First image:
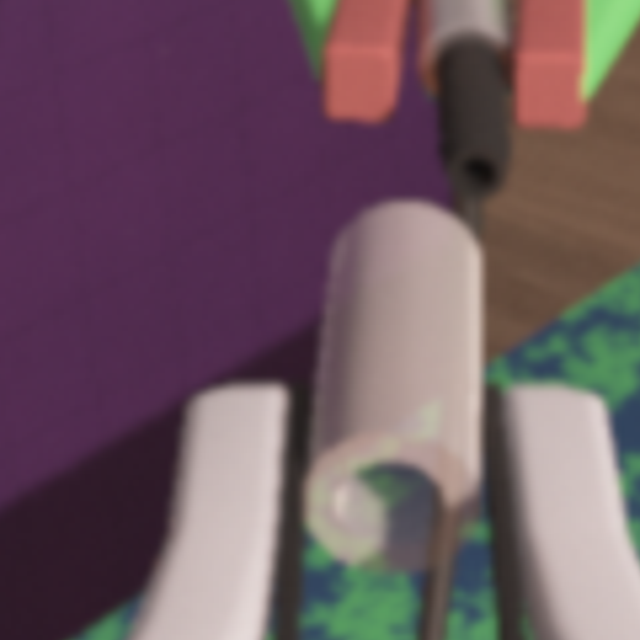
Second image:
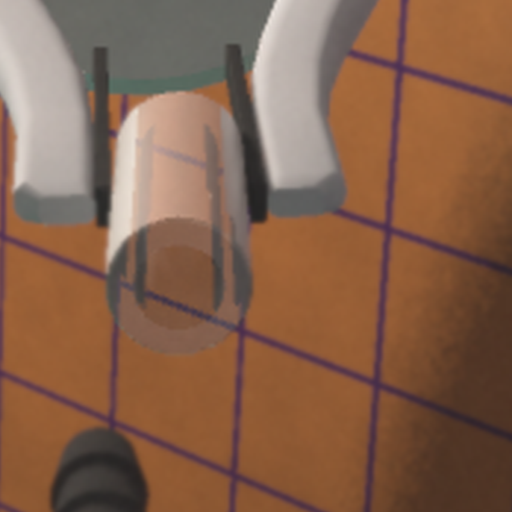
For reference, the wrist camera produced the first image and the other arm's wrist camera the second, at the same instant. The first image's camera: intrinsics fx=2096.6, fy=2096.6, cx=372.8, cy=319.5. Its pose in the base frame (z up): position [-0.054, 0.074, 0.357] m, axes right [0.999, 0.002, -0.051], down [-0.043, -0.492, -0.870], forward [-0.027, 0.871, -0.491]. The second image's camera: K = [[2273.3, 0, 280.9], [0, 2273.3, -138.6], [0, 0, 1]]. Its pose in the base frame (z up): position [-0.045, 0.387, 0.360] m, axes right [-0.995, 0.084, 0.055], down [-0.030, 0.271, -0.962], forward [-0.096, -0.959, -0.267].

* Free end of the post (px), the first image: x=477, y=174
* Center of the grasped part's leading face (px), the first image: x=406, y=265
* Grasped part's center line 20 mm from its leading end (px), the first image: x=397, y=409
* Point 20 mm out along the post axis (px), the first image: x=488, y=291
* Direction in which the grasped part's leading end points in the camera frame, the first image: [0.04, -0.53, 0.85]
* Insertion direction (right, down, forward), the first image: [0.00, -0.53, 0.85]
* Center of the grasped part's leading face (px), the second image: x=179, y=288
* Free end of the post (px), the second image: x=98, y=461
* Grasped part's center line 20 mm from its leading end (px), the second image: x=179, y=196
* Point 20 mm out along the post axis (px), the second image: x=96, y=340
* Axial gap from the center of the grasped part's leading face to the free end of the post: 21.8 mm
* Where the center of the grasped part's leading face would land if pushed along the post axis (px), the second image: x=192, y=413
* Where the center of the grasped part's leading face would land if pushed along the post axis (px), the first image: x=403, y=139
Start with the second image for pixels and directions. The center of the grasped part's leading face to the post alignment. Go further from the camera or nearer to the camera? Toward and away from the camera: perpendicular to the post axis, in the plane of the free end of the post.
Further
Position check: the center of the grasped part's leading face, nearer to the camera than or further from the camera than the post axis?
Nearer
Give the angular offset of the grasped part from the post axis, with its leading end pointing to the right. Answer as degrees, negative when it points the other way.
-3
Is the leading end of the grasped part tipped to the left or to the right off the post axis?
Left
